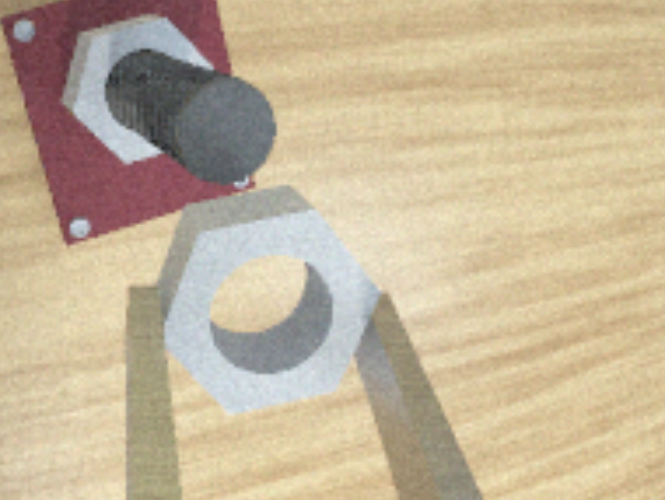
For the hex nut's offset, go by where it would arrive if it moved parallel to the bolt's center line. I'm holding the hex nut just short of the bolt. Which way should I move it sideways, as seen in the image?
Left.
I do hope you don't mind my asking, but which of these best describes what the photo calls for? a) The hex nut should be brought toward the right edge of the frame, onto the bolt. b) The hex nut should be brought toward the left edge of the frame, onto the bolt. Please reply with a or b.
b
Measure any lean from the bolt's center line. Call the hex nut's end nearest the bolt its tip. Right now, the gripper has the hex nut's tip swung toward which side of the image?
Right
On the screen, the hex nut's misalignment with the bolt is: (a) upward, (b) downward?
(b) downward
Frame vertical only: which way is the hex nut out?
Toward the bottom
